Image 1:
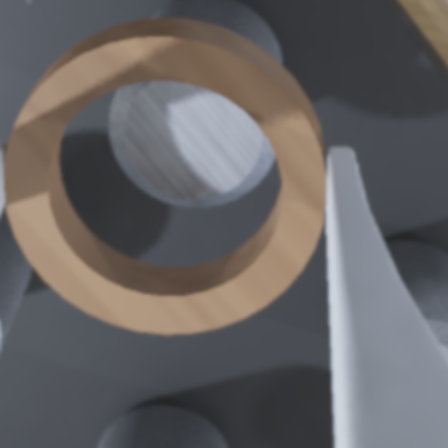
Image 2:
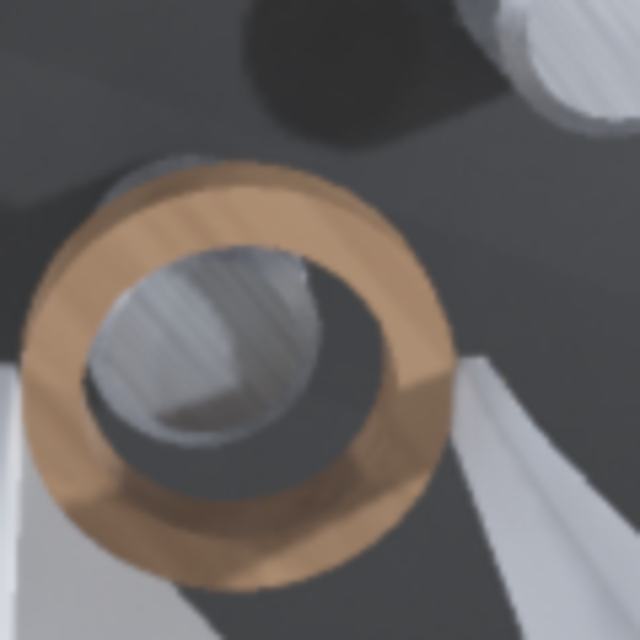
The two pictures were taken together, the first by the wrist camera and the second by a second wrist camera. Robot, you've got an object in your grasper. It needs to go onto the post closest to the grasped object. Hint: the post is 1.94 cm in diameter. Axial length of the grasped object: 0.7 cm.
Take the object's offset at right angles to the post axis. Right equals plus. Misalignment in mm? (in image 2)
2.0 mm

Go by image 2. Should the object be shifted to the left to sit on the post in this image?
Yes

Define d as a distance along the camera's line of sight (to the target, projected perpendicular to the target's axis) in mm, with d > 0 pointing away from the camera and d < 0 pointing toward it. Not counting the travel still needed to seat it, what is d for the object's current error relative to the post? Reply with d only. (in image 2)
-0.8

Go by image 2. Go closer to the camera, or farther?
Farther.
